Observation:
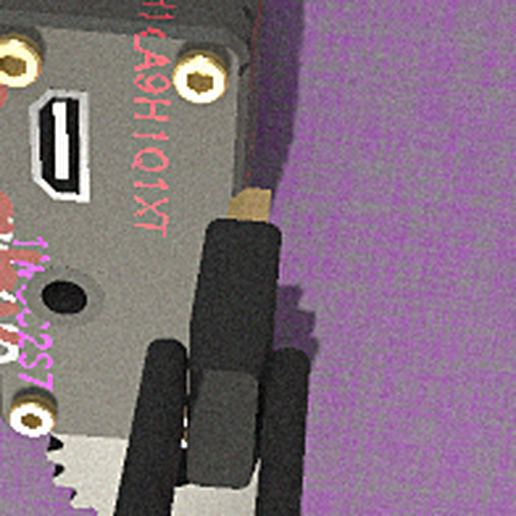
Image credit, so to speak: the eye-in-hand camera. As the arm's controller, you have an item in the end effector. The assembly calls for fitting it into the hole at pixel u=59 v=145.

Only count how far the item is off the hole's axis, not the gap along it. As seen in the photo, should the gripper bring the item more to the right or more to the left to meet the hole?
It should bring it more to the left.
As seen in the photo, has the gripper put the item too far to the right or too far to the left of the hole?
It has put it too far to the right.
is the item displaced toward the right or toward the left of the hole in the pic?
toward the right
